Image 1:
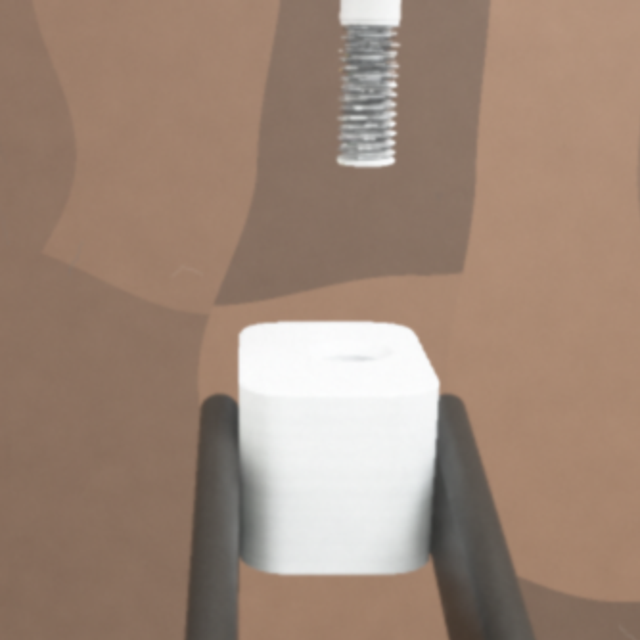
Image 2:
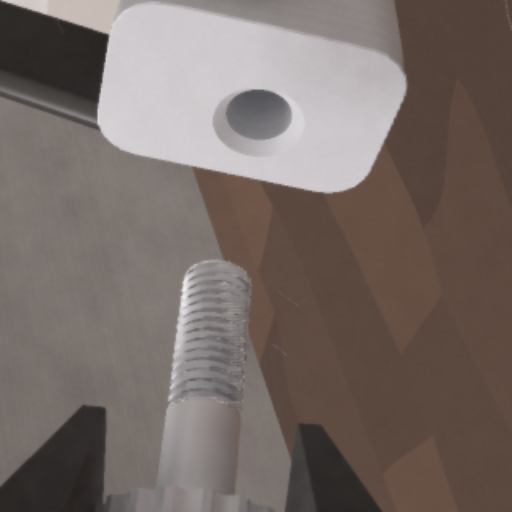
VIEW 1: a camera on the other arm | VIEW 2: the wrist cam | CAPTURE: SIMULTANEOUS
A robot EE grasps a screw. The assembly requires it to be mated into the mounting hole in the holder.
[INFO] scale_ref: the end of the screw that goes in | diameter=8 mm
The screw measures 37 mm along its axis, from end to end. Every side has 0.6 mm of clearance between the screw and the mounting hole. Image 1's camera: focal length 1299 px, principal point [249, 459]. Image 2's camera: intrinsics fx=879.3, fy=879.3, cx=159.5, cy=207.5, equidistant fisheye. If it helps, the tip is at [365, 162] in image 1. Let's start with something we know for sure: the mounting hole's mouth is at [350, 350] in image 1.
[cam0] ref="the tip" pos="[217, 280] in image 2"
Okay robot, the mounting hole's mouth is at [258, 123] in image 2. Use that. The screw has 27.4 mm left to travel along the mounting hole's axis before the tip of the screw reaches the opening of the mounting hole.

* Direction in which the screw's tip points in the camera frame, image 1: [0.00, 0.94, 0.33]
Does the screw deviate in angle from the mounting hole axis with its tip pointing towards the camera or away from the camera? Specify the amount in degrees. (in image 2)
0°
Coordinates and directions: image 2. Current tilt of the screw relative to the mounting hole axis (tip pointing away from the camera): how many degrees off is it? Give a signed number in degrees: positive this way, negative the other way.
0
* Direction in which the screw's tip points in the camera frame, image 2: [0.12, -0.72, 0.68]
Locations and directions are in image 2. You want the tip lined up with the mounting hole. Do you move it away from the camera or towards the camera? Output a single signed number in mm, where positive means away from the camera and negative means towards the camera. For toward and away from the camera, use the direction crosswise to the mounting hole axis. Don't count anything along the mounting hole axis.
-0.6
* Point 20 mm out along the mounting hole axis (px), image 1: [353, 213]
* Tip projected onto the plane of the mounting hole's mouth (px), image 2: [232, 124]
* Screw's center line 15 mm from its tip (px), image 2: [206, 390]
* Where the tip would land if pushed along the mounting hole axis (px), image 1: [360, 356]
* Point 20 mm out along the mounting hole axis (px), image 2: [251, 232]
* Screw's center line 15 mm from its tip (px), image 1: [369, 47]
